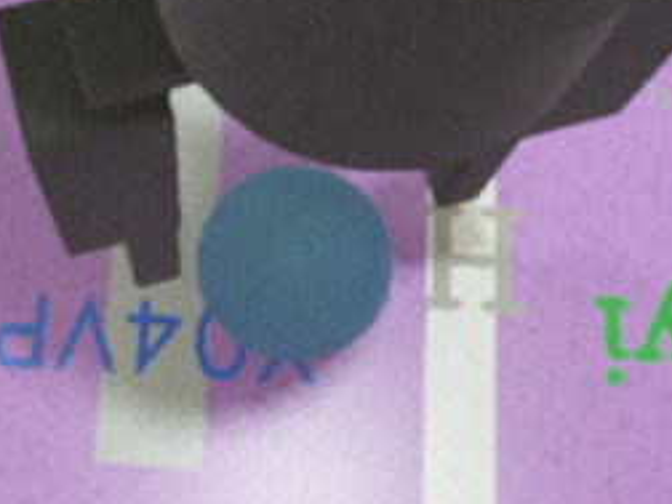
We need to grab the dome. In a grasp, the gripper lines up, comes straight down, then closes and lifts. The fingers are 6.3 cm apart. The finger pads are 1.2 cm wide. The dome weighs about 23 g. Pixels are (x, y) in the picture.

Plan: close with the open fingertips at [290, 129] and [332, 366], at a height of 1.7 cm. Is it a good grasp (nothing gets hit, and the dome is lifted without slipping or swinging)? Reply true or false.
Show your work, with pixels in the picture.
Way in: clear.
The fingers overlap it by 0.9 cm from their tips.
They meet a corner or a slope.
That's too steep for friction to hold.
Answer: false
